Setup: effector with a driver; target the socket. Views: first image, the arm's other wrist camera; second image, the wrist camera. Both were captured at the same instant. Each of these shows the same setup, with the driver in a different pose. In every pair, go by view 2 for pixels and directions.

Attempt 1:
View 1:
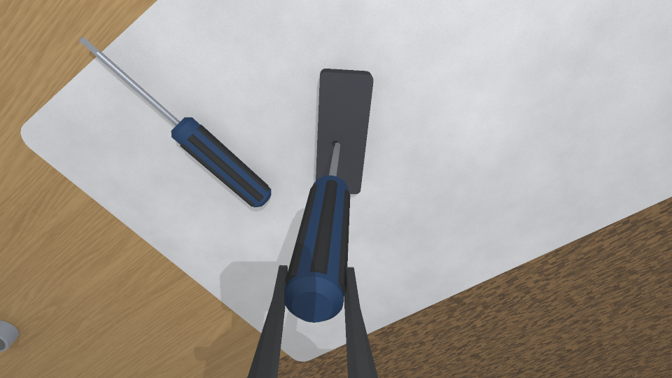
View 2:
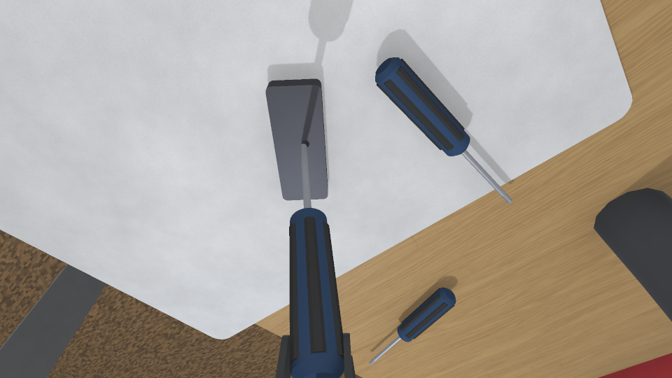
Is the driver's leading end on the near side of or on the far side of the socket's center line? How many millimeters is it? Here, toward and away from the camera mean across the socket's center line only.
far side, 0.5 mm
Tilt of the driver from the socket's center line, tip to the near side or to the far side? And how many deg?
near side, 2.4°
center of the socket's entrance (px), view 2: (305, 143)
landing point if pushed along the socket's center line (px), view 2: (303, 144)

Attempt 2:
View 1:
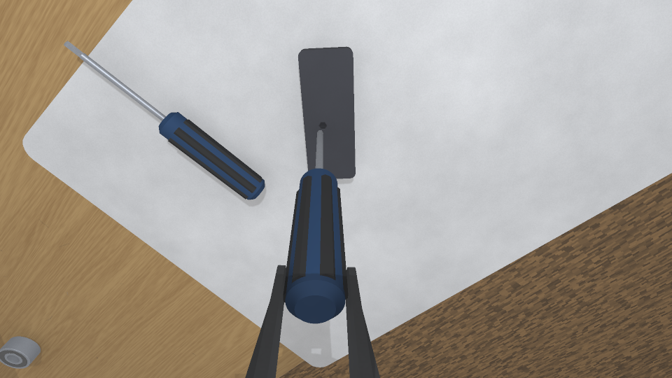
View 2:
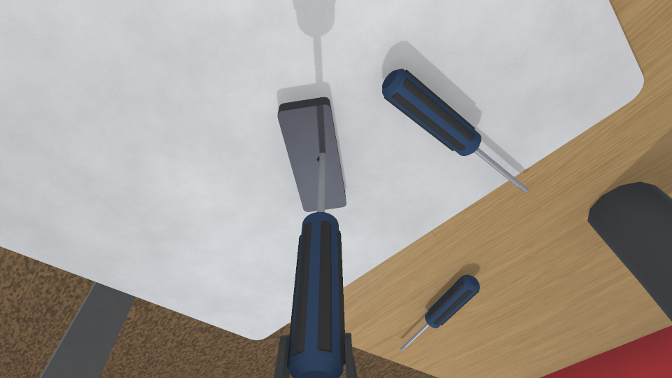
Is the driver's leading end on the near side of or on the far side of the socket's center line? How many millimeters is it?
near side, 4.4 mm
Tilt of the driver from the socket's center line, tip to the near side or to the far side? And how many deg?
far side, 2.9°
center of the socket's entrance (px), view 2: (320, 159)
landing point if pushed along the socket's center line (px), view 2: (322, 153)

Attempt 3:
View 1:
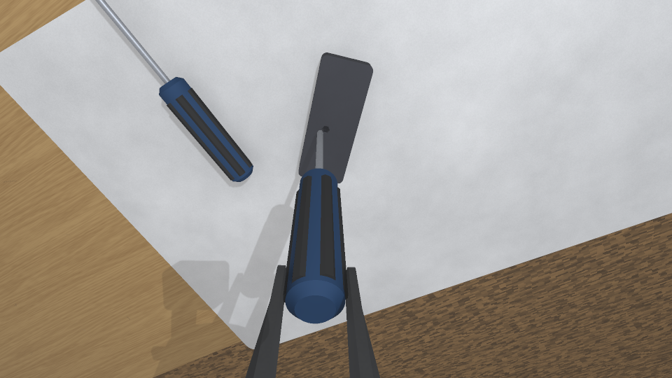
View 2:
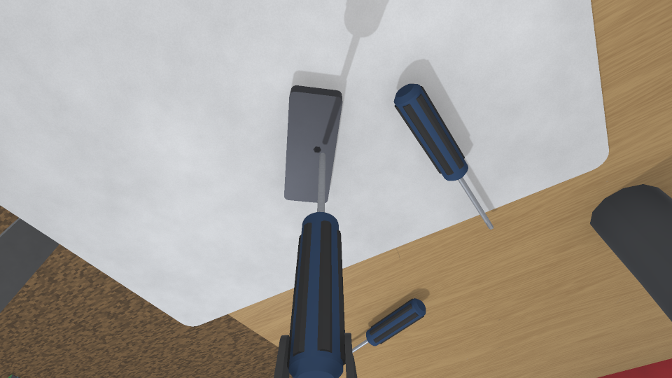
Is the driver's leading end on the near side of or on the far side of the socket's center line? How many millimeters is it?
near side, 0.3 mm
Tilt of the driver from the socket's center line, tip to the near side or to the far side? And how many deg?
far side, 0.5°
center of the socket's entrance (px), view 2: (317, 149)
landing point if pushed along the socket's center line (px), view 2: (322, 149)

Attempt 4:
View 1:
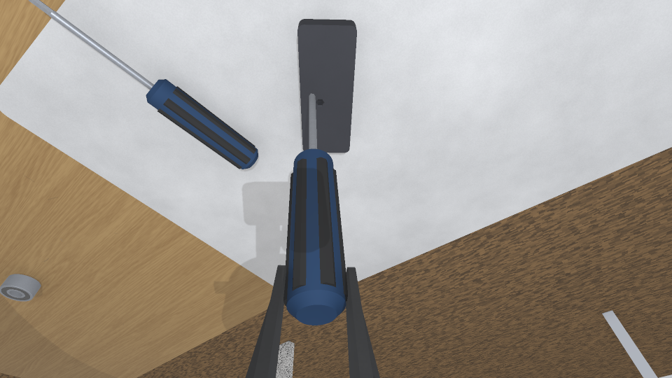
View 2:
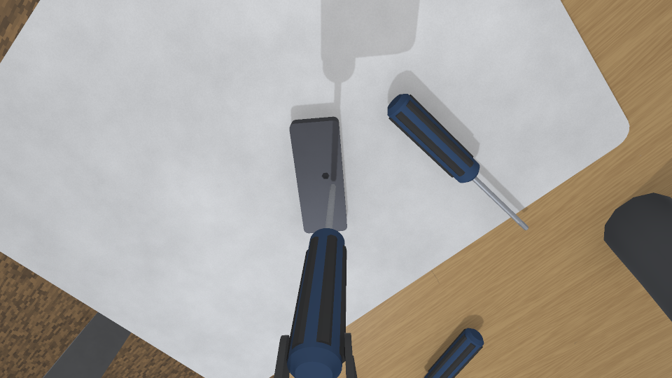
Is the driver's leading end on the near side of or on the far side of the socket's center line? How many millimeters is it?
far side, 5.8 mm
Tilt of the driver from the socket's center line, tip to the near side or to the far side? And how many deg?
near side, 0.3°
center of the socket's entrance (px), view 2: (325, 175)
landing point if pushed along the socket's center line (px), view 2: (333, 183)

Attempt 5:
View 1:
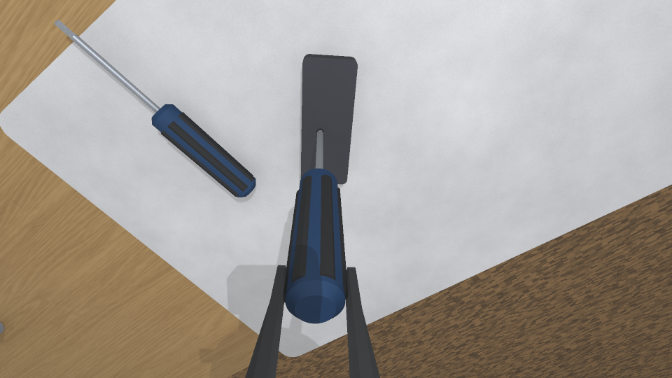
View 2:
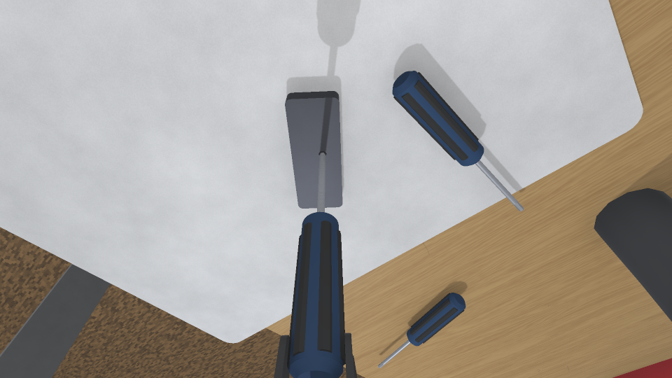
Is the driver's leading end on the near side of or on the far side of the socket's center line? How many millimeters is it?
0.0 mm
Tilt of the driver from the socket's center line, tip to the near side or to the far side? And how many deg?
0.0°
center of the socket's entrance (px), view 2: (322, 154)
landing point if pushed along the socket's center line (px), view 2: (322, 154)
